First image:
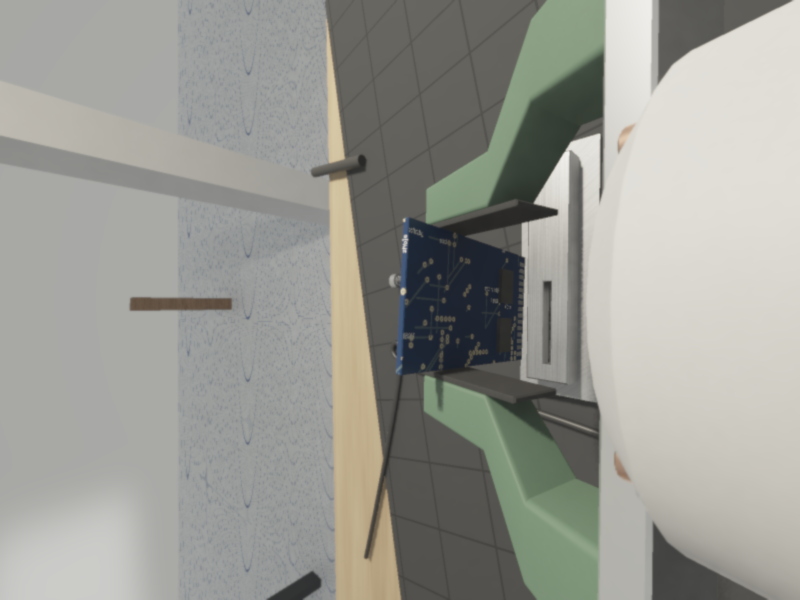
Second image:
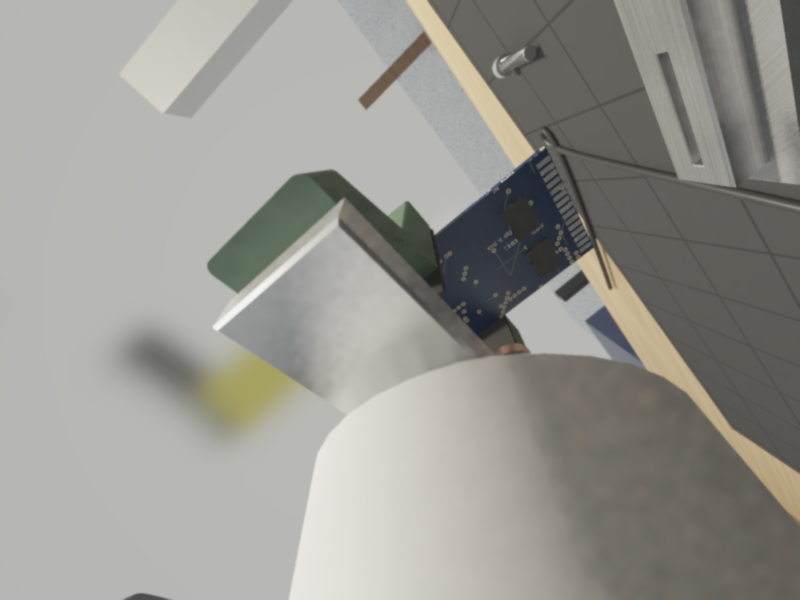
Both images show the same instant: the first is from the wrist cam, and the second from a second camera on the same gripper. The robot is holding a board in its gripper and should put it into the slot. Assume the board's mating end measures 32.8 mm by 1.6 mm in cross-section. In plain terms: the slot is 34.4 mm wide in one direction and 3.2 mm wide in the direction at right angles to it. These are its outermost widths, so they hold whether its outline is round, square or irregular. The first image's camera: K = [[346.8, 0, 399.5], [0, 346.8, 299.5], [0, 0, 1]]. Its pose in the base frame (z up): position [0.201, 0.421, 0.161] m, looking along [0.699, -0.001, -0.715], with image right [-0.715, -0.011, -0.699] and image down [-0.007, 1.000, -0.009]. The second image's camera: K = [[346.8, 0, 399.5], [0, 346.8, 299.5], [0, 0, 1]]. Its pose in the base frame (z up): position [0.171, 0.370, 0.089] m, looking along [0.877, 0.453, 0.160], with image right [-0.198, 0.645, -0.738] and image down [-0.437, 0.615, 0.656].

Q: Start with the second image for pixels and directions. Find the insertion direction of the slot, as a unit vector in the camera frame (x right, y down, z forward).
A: [0.74, -0.66, -0.16]
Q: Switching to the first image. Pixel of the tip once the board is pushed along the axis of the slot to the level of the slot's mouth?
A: (563, 307)
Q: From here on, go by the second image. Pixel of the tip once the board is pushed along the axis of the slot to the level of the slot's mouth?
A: (698, 90)
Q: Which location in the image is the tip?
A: (570, 200)
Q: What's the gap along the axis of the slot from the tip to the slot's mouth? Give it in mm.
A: 37.6 mm
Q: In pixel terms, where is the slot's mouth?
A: (681, 114)
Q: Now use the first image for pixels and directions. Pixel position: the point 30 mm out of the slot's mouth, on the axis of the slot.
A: (512, 326)
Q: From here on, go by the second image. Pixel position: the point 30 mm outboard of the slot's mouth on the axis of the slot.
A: (587, 194)
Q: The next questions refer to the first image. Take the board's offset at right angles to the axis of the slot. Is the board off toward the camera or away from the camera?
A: toward the camera
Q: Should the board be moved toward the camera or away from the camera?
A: away from the camera
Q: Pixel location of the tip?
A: (521, 308)
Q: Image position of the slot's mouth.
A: (546, 322)
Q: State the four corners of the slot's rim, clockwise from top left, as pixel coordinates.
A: (543, 281), (551, 281), (550, 365), (542, 363)
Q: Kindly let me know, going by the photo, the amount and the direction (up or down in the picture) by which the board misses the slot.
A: Up, 5.8 mm
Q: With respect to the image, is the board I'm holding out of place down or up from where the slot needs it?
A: up
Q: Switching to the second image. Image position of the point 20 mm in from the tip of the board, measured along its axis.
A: (507, 250)
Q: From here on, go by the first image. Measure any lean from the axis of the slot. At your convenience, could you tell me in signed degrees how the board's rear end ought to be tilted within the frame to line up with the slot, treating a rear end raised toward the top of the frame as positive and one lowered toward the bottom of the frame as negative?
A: -3°
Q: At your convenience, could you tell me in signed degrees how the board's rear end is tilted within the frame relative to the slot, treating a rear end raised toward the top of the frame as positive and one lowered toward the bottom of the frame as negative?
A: +3°
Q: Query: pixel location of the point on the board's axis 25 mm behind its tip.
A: (480, 303)
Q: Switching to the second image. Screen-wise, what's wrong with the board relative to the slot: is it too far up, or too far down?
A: It's too far up on the screen.
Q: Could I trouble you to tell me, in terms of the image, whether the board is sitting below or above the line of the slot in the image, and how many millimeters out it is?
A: Above, 1.7 mm
